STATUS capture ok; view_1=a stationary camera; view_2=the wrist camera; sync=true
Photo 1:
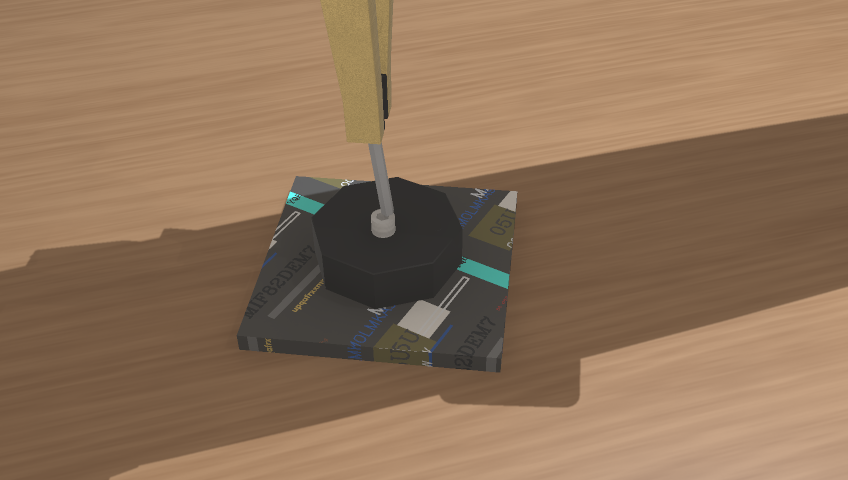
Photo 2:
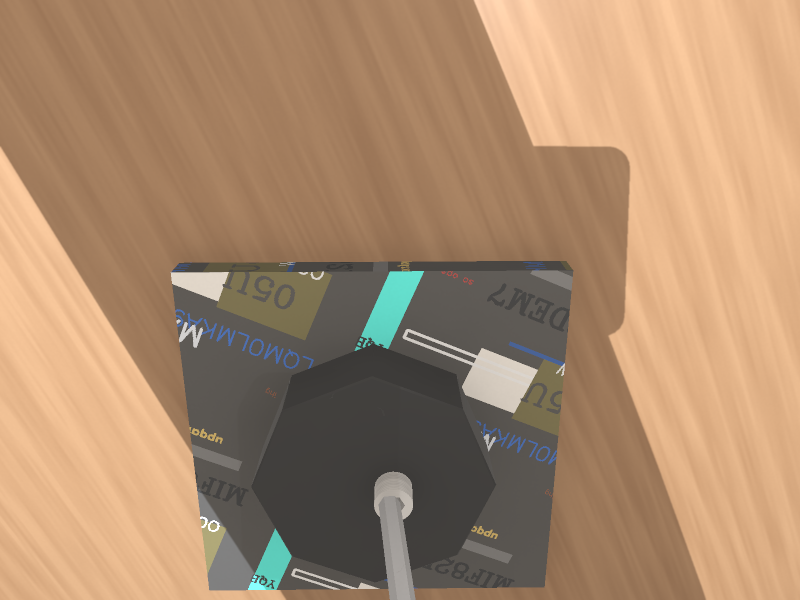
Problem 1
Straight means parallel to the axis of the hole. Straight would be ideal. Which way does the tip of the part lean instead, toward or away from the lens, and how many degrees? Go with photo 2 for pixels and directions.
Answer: Toward the lens, 5°

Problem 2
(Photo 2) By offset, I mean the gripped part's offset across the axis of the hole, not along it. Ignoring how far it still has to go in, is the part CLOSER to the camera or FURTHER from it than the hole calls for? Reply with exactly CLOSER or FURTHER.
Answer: CLOSER

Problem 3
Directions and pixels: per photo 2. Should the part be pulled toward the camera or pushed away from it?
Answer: pushed

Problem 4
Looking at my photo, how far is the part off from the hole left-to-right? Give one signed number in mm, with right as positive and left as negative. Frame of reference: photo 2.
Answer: -1.2 mm

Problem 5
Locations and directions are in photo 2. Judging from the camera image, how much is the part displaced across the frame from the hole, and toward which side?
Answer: 1.2 mm toward the left

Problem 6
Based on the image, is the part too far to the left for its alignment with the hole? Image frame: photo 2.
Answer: Yes

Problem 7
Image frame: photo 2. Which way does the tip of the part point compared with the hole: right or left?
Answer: Left

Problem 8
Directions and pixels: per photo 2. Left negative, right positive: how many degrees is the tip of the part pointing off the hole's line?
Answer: -5°
